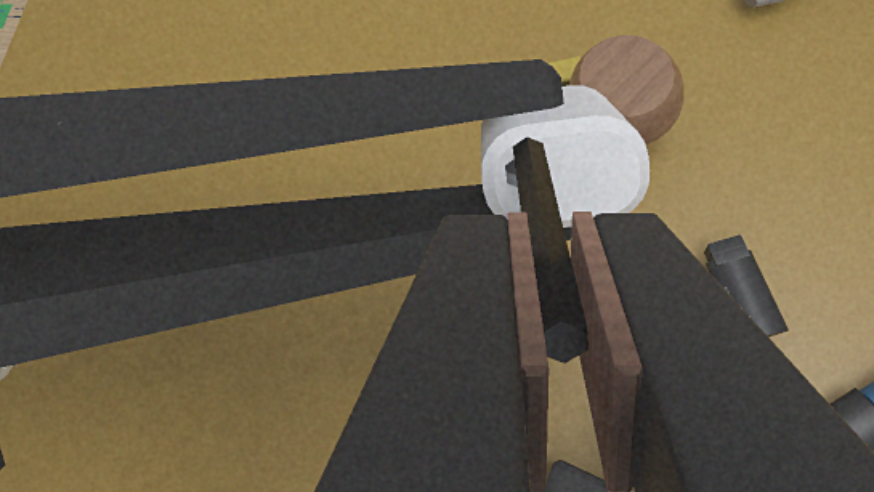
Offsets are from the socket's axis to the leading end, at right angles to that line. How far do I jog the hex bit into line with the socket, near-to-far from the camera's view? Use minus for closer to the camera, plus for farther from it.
+4 mm

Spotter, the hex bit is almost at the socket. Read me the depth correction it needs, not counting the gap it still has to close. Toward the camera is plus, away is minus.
-4 mm

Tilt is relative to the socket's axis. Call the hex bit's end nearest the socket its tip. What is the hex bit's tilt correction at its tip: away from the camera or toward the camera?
The tip needs 8° away from the camera.

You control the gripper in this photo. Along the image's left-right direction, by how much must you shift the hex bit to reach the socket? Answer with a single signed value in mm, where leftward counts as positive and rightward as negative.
+2 mm

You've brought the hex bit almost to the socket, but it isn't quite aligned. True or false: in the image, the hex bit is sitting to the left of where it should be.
False
